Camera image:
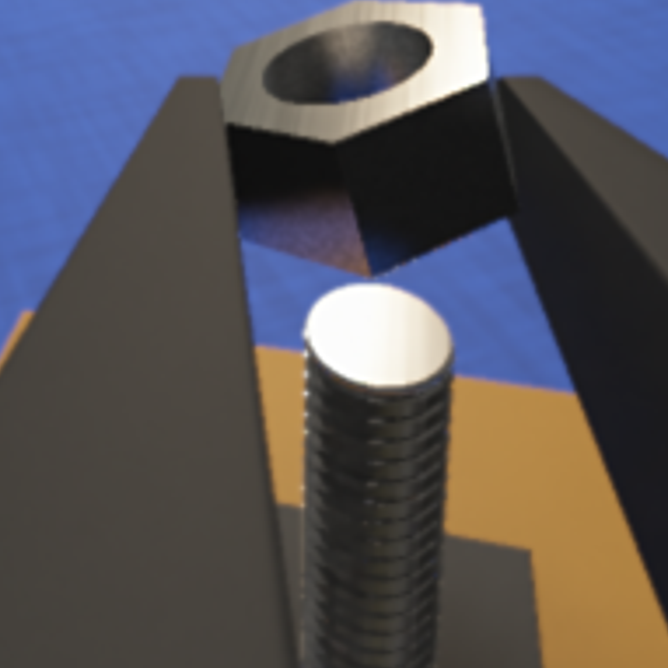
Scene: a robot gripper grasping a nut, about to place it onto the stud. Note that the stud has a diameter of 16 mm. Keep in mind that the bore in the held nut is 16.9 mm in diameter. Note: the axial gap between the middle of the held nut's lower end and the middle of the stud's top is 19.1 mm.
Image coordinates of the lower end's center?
[380, 184]

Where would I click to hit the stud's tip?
[378, 332]

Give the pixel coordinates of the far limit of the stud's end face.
[379, 287]

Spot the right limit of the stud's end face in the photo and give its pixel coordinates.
[449, 342]

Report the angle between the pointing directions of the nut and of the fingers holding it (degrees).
97

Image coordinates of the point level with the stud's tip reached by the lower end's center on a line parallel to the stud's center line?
[374, 345]

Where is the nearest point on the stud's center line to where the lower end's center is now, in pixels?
[383, 174]

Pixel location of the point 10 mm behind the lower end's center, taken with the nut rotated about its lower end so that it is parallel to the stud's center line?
[382, 93]

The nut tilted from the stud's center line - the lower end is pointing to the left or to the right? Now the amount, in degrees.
15 deg right

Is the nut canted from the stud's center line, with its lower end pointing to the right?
Yes

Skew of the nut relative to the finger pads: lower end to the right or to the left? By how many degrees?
16 deg right

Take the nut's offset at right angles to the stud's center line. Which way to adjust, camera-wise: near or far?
Far.

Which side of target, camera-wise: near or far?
Near.

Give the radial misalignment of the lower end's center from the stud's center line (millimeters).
1.9
